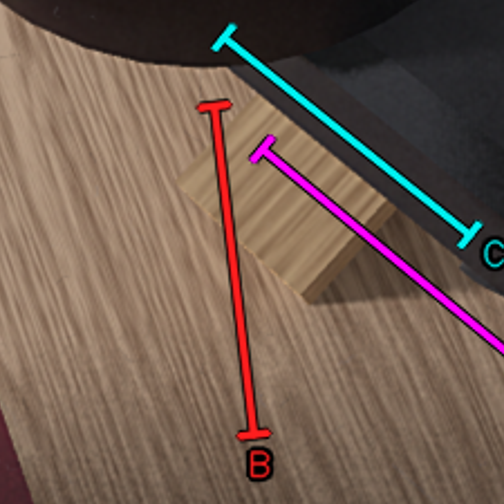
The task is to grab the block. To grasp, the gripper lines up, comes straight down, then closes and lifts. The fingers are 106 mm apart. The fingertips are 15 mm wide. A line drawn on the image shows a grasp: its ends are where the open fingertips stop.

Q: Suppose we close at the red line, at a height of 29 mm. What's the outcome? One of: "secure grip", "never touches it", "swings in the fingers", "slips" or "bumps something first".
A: slips
